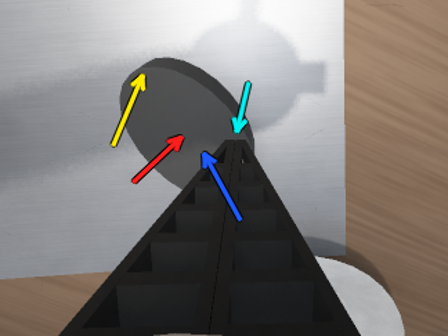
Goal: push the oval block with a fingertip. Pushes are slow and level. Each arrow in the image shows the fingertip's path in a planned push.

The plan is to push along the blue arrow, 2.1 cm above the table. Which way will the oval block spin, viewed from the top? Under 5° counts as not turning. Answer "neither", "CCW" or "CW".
neither
